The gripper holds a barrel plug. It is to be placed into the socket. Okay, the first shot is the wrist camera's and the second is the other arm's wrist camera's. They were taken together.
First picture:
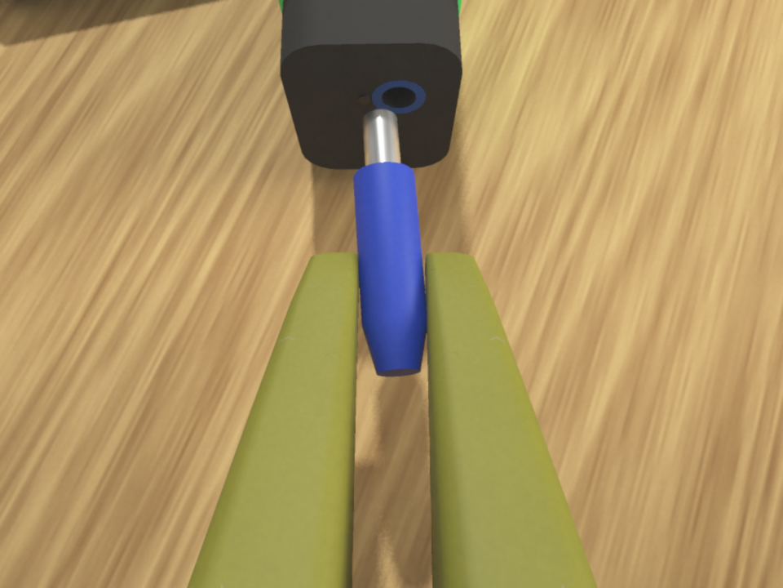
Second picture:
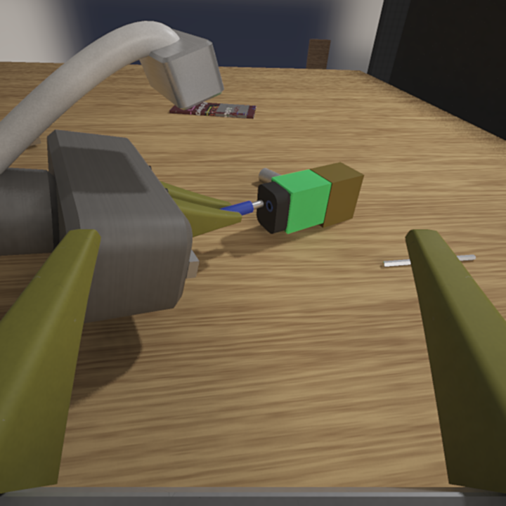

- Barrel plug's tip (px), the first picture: [379, 115]
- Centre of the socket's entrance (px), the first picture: [398, 97]
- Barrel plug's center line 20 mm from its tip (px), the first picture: [388, 231]
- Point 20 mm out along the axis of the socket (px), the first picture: [401, 209]
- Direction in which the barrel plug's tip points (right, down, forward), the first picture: [-0.07, -0.95, 0.29]
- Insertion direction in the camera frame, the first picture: [-0.02, -0.96, 0.29]
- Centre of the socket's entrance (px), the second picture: [269, 206]
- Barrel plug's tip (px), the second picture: [262, 203]
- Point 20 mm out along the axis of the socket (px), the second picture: [246, 212]
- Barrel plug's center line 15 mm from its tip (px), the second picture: [245, 208]
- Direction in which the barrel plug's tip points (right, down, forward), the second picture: [0.84, -0.31, 0.45]
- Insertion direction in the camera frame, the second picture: [0.86, -0.28, 0.42]
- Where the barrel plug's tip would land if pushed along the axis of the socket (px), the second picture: [267, 201]
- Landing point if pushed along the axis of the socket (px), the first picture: [378, 89]
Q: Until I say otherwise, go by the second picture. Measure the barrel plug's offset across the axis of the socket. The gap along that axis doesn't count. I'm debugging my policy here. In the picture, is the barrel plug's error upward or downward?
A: Upward
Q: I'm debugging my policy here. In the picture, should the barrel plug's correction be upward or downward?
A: Downward
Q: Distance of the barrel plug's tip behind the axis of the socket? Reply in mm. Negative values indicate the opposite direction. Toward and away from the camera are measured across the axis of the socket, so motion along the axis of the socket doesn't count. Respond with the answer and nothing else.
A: 1.4
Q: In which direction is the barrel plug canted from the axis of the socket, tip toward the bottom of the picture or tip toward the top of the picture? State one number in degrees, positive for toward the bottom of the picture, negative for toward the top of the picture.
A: -2
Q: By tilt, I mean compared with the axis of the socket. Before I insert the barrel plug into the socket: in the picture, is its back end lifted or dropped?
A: Dropped
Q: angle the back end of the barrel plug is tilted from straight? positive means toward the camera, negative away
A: +3°
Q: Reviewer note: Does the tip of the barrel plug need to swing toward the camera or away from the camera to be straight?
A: The tip needs to swing 3° toward the camera.
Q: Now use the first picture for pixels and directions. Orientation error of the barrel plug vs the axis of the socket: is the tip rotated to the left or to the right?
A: Left
